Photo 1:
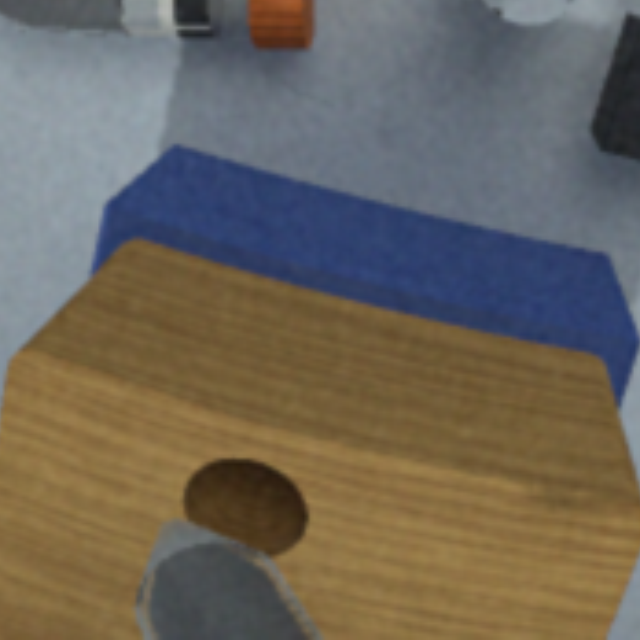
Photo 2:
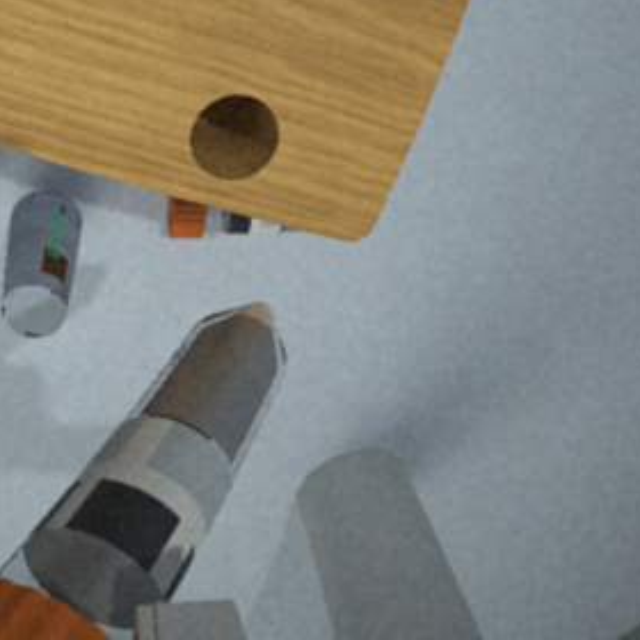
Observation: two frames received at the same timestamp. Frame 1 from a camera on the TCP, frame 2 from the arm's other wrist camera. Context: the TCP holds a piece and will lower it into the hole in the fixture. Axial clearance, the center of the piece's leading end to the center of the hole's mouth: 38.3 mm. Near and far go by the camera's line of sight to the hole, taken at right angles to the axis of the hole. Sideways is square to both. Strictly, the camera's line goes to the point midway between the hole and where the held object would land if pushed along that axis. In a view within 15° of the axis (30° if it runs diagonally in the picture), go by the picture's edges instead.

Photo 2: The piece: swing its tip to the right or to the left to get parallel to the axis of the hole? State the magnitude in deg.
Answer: 23.7° left
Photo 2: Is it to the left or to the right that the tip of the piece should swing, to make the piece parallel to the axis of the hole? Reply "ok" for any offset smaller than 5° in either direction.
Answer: left
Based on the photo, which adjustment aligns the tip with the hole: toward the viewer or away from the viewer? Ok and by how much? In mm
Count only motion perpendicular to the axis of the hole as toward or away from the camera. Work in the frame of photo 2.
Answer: 18 mm toward
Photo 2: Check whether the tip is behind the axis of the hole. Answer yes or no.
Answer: yes
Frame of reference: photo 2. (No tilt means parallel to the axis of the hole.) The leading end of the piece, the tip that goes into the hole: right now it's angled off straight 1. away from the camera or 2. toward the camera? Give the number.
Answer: 1
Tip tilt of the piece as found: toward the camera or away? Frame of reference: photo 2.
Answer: As found, the tip is tilted 15.4° away from the camera.
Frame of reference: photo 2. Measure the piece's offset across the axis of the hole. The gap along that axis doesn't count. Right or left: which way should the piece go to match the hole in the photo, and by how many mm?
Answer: Right, 9 mm
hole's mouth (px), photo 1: (245, 510)
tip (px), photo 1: (175, 532)
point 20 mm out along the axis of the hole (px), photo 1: (220, 576)
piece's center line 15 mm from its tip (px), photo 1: (209, 598)
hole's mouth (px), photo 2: (235, 138)
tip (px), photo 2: (261, 311)
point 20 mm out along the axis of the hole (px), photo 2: (254, 173)
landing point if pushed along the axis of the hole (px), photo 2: (226, 218)
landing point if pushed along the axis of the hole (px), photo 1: (234, 405)
